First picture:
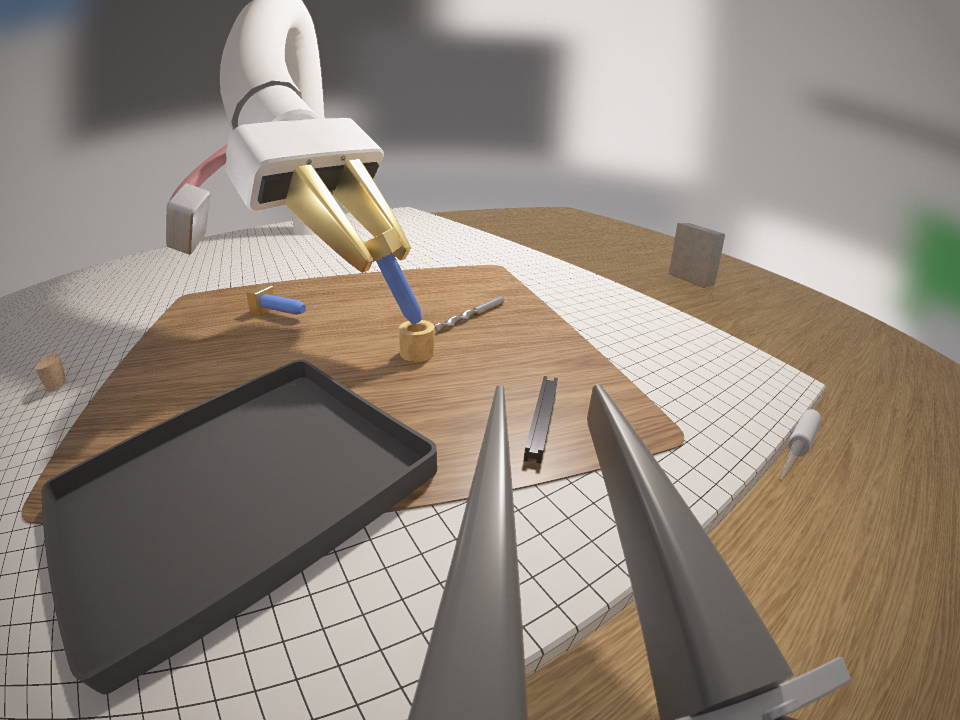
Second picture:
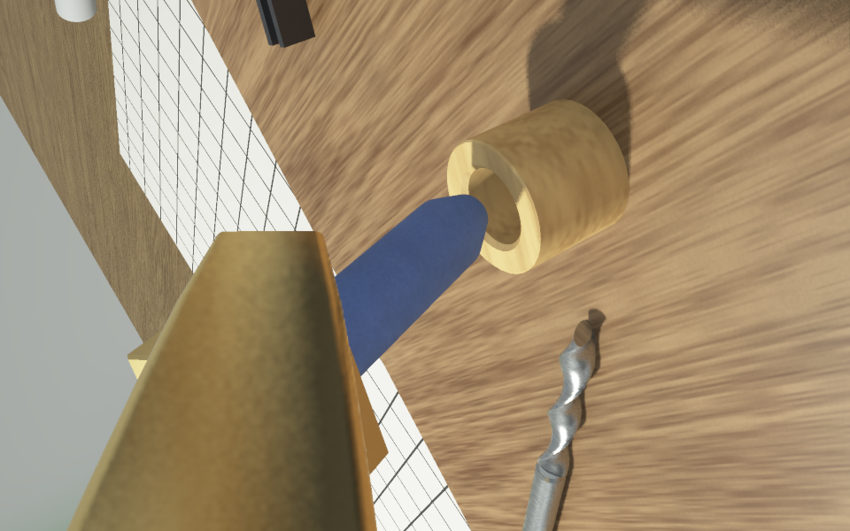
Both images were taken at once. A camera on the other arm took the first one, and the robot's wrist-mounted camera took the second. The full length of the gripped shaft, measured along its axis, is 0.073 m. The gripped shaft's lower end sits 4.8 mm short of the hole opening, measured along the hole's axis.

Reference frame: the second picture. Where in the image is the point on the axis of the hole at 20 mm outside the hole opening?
(406, 249)
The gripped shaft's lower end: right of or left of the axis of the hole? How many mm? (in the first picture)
right, 0.7 mm
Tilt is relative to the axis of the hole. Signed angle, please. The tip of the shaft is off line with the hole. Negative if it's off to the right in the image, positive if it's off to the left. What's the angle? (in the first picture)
-25°
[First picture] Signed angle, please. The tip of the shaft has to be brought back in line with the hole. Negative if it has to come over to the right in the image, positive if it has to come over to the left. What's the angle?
25°
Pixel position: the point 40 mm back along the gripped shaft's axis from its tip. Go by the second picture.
(356, 316)
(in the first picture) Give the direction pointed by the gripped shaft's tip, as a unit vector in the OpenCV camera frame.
[0.40, 0.84, 0.36]
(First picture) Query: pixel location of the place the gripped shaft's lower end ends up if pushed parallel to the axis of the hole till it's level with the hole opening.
(417, 327)
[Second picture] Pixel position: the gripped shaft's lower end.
(467, 215)
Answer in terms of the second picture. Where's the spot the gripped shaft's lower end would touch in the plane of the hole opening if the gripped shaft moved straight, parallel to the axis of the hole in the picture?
(486, 205)
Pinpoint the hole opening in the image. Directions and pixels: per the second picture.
(490, 208)
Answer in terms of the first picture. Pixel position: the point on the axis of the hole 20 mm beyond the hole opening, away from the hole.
(415, 303)
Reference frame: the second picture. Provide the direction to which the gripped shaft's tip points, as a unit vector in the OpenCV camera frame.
[0.48, -0.45, 0.75]
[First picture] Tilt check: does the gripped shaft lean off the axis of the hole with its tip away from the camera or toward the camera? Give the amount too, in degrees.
toward, 9°
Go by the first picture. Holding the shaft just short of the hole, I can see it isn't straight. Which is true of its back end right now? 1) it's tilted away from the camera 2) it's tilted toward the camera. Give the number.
1
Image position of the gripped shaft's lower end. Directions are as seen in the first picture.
(417, 321)
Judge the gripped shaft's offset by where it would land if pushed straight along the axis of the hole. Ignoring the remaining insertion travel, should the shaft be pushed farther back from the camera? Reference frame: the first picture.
Yes.
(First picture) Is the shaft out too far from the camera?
No
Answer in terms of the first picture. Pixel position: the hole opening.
(416, 326)
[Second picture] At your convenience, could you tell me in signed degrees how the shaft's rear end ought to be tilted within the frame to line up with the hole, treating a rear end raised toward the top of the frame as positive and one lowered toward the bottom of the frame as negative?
+10°
